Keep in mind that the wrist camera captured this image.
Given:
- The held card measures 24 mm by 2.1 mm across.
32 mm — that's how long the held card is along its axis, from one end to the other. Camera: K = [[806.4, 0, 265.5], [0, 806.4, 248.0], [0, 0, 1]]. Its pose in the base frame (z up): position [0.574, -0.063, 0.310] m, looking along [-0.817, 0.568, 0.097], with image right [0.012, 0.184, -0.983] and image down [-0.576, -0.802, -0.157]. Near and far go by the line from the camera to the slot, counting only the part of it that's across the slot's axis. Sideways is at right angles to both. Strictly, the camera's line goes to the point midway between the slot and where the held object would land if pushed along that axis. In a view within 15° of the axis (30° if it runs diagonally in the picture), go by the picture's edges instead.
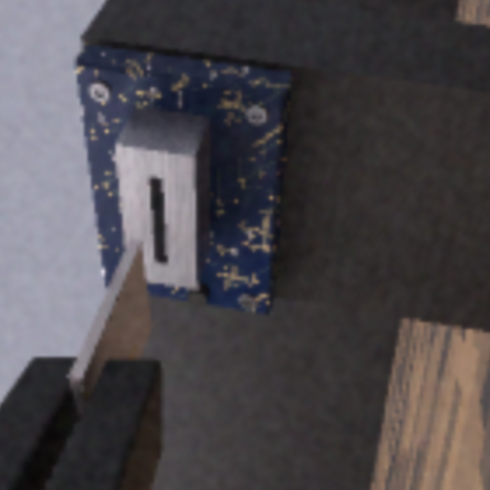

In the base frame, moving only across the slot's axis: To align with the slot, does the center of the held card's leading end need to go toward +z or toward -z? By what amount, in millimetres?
+z, 2.6 mm

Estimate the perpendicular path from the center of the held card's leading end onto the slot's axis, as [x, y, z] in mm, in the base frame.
[-2.9, -0.5, 2.6]

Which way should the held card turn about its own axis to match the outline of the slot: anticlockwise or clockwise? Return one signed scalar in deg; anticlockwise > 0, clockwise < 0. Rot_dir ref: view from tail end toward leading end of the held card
-2

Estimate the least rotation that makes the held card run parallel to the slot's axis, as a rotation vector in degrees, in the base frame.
[0, 0, 0]

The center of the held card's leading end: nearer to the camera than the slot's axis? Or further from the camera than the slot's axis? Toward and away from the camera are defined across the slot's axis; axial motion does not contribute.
Nearer
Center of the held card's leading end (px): (141, 284)
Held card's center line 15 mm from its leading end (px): (117, 343)
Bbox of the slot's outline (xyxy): [149, 176, 167, 264]
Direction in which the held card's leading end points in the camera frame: [0.18, -0.68, 0.71]
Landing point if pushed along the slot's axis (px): (170, 214)
